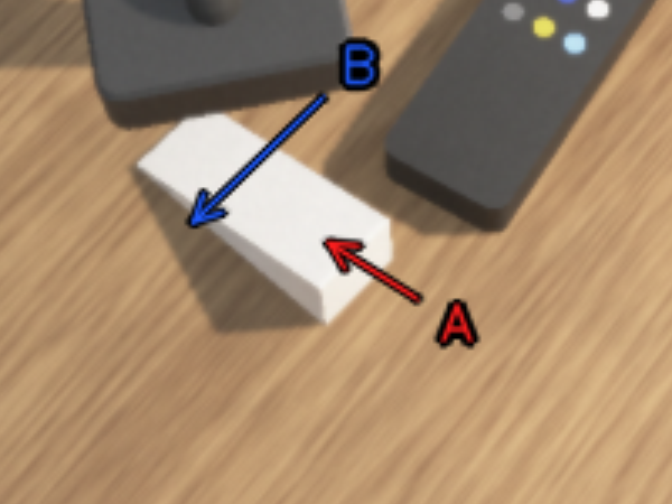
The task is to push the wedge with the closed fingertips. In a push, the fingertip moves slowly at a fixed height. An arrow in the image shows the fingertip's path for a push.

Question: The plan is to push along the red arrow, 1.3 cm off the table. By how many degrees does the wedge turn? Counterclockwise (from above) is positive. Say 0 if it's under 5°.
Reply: 0
